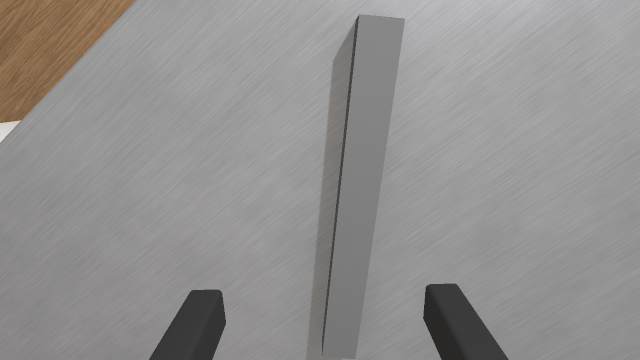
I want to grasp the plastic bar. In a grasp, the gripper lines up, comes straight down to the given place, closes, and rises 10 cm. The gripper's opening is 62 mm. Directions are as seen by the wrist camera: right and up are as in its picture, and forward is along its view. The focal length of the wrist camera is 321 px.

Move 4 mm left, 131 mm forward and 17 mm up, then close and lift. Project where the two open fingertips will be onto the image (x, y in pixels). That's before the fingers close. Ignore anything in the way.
(273, 211) and (359, 209)

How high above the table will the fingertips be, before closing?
11 mm

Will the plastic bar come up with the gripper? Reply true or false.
false

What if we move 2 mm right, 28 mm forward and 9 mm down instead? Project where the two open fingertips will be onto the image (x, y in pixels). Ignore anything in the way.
(250, 301) and (406, 297)

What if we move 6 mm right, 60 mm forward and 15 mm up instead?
(272, 229) and (396, 226)

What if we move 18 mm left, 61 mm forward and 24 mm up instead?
(225, 210) and (349, 207)

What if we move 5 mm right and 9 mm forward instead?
(247, 296) and (430, 292)

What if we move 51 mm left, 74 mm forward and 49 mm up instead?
(170, 162) and (285, 159)

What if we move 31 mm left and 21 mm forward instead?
(158, 285) and (322, 281)

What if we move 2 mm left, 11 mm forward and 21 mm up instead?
(227, 234) and (406, 229)

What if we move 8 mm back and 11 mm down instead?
(216, 354) and (432, 349)
